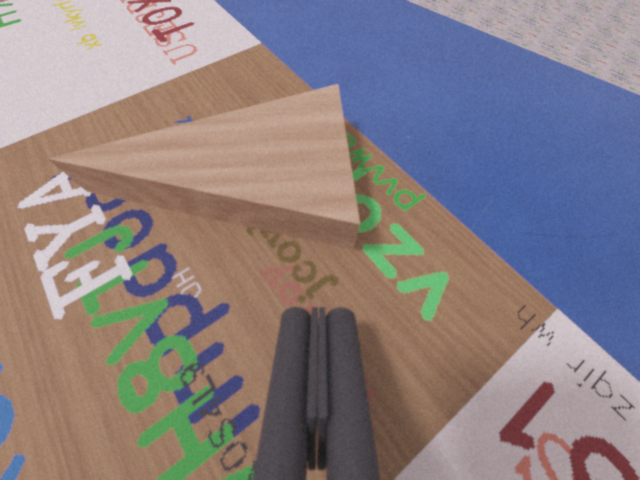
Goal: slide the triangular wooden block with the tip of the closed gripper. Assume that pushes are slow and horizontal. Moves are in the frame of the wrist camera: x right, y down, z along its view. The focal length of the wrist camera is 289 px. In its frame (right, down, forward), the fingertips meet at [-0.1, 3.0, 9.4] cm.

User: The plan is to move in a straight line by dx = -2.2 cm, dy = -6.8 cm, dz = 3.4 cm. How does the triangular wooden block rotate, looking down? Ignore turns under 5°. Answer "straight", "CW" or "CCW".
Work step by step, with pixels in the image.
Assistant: The push goes from [318, 331] to [268, 153].
In the image, it goes mostly up.
The center of mass is at [255, 166].
The push's line passes right of the center of mass.
Pushing up, right of the center of mass, turns it counterclockwise.
Answer: CCW
